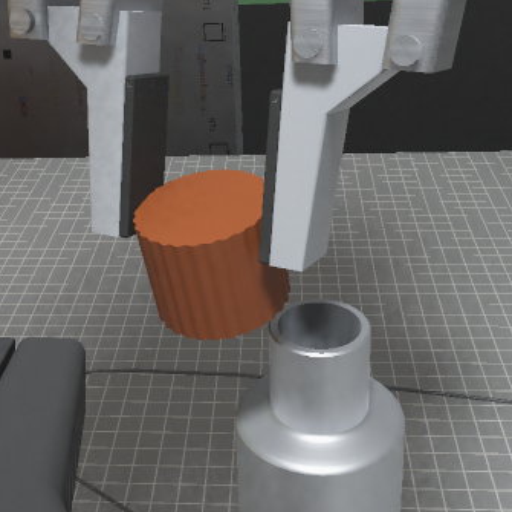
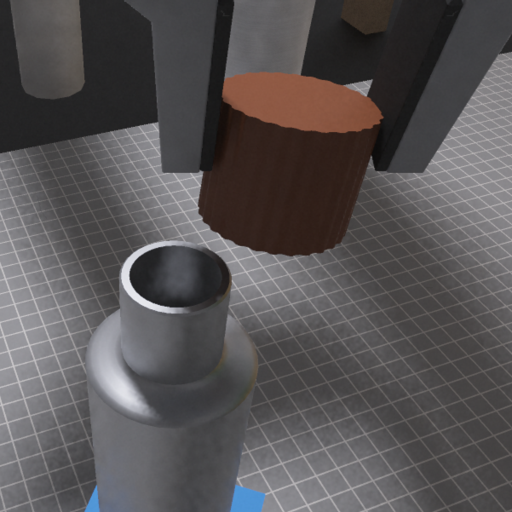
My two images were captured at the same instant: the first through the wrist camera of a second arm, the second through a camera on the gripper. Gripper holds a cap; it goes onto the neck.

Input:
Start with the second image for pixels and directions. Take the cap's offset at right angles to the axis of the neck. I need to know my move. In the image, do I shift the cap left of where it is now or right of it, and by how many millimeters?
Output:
Left of it, 15.1 mm
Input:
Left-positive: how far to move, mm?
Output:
15.1 mm
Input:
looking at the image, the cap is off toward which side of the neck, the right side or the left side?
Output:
the right side
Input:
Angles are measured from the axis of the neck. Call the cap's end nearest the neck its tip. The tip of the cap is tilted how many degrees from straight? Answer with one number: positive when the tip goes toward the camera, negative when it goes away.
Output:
+9°
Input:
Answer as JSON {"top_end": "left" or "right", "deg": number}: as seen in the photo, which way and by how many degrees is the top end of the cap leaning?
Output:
{"top_end": "right", "deg": 4}
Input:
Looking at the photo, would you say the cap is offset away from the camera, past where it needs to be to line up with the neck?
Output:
Yes
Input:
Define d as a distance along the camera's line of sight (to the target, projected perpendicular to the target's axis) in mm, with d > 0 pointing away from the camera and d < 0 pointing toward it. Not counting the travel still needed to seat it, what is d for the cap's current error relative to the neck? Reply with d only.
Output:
9.7
